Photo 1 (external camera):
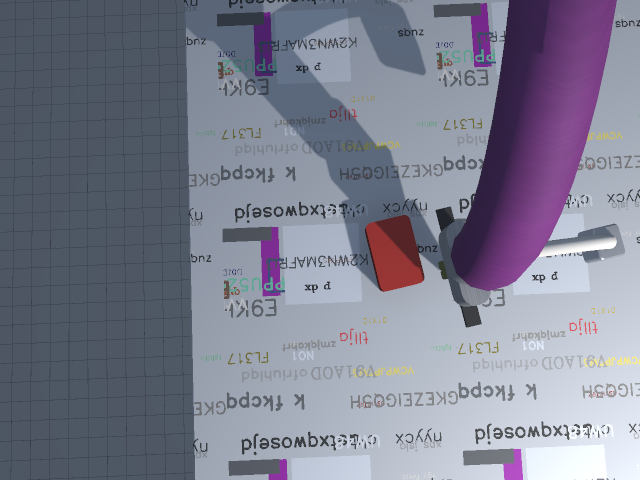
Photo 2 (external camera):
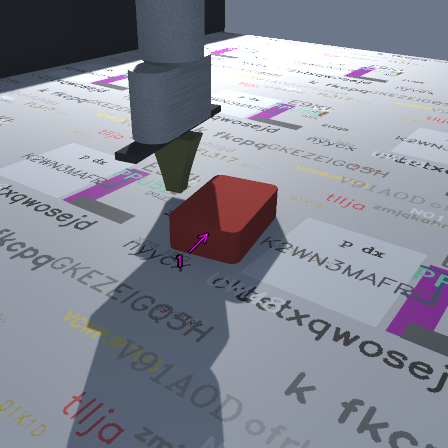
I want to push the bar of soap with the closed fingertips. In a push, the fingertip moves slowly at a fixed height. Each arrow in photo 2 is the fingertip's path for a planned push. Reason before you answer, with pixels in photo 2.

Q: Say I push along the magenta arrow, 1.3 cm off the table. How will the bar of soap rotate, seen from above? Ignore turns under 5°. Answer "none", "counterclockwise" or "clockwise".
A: Center of mass: [226, 215]
Path: [189, 251] to [207, 234]
Looking along the push, its line passes 0.1 cm right of the center of mass.
That leaves almost no lever to turn it.
Answer: none
